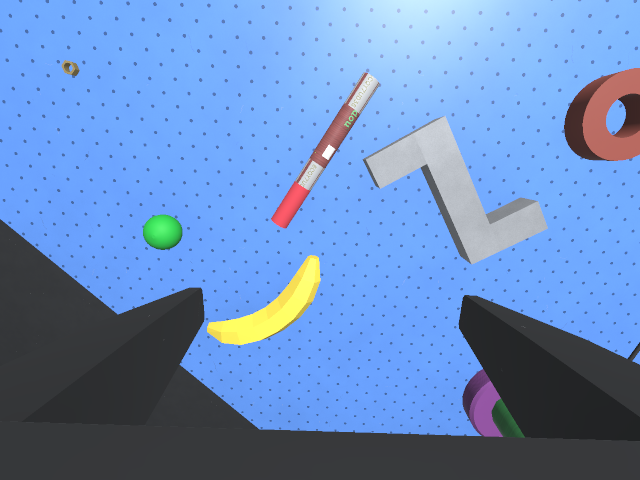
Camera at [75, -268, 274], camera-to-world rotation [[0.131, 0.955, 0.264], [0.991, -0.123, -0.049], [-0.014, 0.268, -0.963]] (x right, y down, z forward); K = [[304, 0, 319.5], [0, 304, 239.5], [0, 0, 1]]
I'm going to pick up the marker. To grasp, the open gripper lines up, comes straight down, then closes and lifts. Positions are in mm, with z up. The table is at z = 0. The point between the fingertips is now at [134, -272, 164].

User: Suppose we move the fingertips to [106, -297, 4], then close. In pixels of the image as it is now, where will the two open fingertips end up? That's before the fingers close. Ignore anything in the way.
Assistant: [238, 194] and [354, 197]

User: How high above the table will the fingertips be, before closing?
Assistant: 4 mm

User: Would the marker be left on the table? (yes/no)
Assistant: no

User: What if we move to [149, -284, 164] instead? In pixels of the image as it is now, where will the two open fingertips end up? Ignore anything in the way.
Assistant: [185, 340] and [433, 347]

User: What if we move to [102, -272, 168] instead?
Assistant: [179, 231] and [464, 239]

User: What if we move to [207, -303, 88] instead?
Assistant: [225, 352] and [370, 356]

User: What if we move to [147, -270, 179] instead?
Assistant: [202, 355] and [485, 363]
